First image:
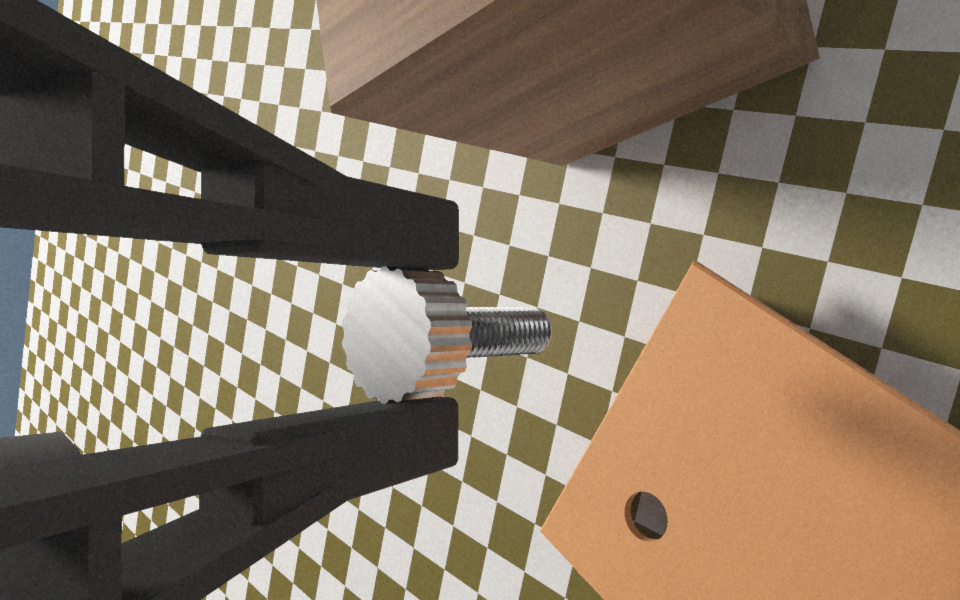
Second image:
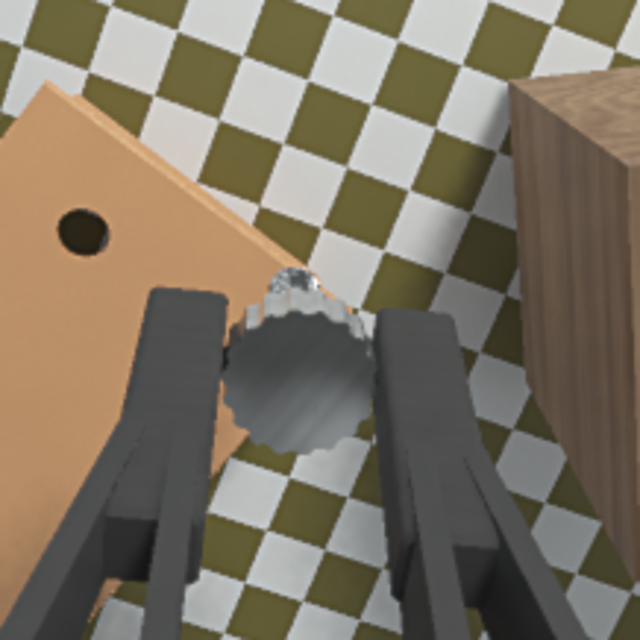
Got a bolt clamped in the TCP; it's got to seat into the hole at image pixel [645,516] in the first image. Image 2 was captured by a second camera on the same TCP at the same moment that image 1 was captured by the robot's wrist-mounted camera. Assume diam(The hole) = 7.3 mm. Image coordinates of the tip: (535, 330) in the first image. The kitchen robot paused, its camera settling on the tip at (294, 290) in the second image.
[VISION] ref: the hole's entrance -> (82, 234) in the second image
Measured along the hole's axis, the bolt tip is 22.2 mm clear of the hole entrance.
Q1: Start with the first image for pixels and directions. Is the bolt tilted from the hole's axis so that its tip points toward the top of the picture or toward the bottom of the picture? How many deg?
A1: 0°
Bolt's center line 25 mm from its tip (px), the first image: (385, 334)
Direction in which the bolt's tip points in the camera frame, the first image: [0.68, 0.01, 0.73]
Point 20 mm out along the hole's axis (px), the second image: (53, 284)
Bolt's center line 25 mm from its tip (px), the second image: (299, 382)
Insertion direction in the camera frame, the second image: [-0.02, -0.23, 0.97]
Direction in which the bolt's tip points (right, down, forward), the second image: [-0.02, -0.23, 0.97]
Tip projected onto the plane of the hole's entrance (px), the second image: (291, 234)
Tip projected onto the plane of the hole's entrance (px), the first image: (628, 328)
